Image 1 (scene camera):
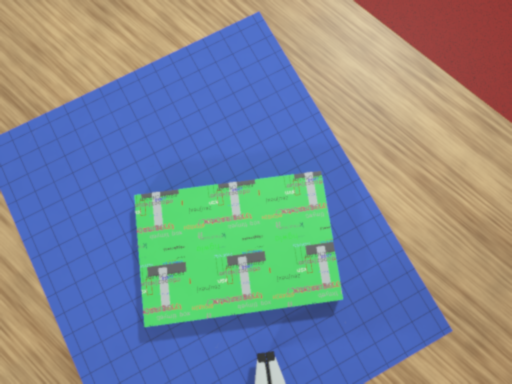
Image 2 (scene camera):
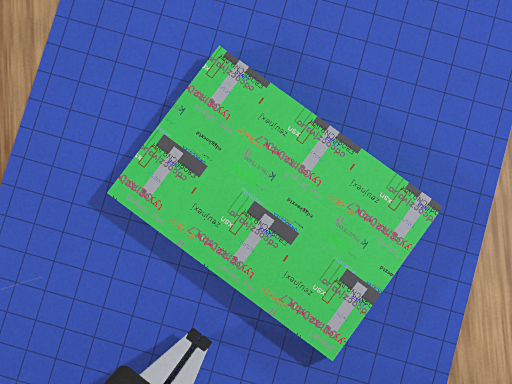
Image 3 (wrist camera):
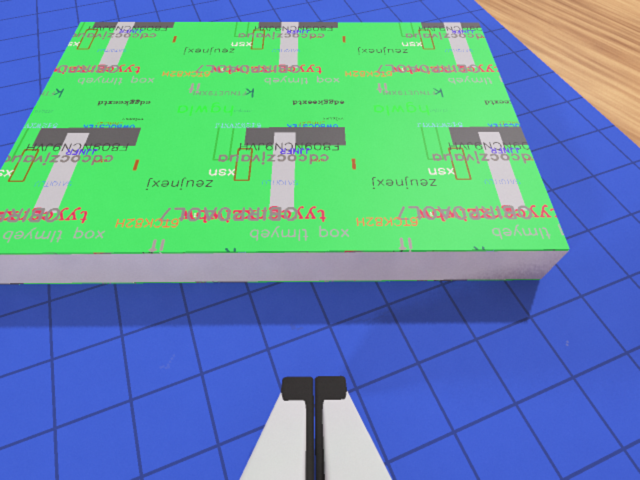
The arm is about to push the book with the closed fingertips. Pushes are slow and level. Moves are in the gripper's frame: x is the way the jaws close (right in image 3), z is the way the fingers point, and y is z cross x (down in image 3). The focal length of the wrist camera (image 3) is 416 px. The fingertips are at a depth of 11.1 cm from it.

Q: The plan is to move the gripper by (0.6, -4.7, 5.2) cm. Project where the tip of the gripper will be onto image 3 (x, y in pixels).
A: (328, 194)

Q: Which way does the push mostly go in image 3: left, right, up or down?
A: up

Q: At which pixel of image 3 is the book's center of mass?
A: (277, 132)

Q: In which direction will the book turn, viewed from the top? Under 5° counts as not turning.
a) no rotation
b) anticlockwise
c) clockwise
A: b
